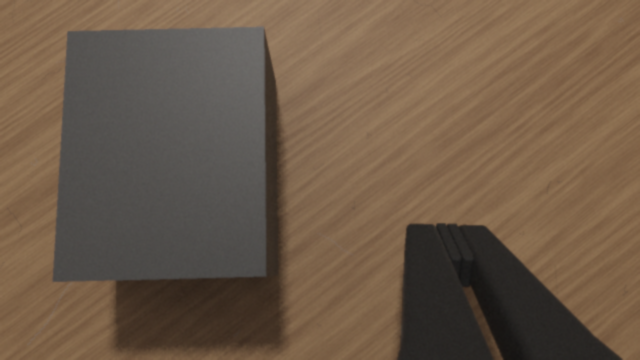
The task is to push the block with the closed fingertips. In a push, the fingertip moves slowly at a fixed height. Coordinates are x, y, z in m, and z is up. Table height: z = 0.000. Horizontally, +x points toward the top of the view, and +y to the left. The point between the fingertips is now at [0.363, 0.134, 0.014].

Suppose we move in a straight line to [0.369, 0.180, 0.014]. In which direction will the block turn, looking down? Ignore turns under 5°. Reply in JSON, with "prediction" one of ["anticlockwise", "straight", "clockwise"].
{"prediction": "clockwise"}

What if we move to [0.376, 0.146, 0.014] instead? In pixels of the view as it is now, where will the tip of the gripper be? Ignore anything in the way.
[386, 178]
